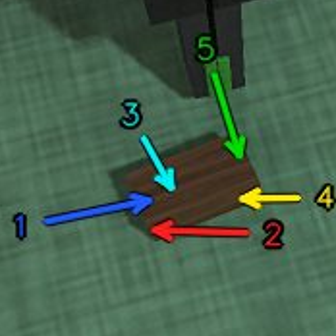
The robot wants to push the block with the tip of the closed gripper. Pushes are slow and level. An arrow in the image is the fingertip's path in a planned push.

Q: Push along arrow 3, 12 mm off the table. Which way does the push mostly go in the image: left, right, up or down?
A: down

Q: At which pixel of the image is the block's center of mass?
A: (195, 187)

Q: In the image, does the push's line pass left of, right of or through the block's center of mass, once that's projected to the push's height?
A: Left of it

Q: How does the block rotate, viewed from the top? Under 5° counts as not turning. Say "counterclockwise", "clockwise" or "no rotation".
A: counterclockwise
